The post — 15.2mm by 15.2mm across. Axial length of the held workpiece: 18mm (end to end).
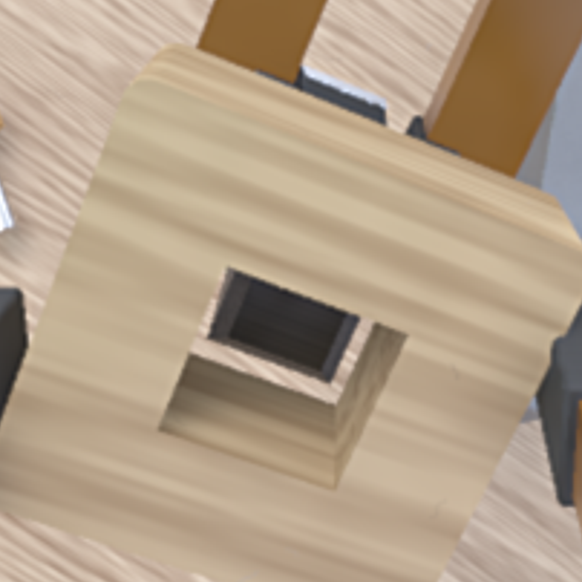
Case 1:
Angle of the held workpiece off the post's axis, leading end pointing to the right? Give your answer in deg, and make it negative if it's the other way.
-0.4
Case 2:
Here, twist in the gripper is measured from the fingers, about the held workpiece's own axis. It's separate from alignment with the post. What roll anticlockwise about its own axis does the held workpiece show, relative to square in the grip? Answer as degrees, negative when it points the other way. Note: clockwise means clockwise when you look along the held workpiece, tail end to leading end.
-23.0
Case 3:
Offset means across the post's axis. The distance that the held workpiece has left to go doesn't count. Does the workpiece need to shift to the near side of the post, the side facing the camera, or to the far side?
far
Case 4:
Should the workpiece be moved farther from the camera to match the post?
Yes
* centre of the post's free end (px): [293, 312]
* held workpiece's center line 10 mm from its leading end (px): [286, 347]
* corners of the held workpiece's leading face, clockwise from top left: [163, 34], [568, 200], [399, 540], [21, 411]
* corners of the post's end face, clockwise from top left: [264, 250], [359, 287], [320, 372], [227, 337]
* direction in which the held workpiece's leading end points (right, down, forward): [-0.06, -0.30, 0.95]
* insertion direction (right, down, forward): [-0.05, -0.30, 0.95]
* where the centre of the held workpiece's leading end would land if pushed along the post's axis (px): [291, 305]
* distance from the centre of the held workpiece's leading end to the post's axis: 1 mm
